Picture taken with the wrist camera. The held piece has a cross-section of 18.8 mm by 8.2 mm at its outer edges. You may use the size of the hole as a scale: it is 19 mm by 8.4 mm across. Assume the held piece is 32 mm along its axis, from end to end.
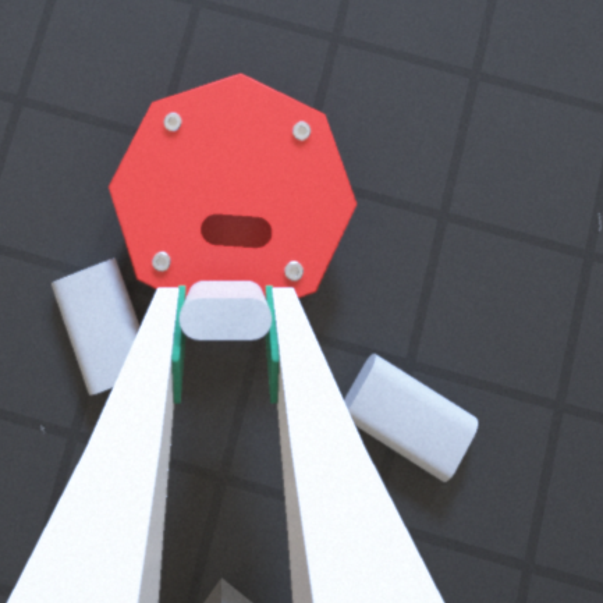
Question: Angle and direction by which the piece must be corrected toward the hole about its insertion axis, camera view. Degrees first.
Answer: 4° clockwise
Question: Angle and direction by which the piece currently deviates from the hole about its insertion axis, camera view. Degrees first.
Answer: 4° counterclockwise
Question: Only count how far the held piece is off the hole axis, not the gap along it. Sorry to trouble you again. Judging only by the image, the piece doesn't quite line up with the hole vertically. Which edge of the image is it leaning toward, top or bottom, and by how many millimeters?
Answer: Bottom, 16.1 mm
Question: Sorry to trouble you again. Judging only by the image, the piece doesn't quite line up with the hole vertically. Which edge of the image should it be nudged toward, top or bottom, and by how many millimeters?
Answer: Top, 16.1 mm
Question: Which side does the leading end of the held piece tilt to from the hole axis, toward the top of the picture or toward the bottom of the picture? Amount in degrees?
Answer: 0°
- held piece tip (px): (225, 297)
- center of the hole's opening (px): (236, 231)
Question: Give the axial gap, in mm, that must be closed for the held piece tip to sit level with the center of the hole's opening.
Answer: Unclear from nearly end-on: probably 0 to 13 mm. A side view would settle it.
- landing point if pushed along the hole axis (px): (225, 294)
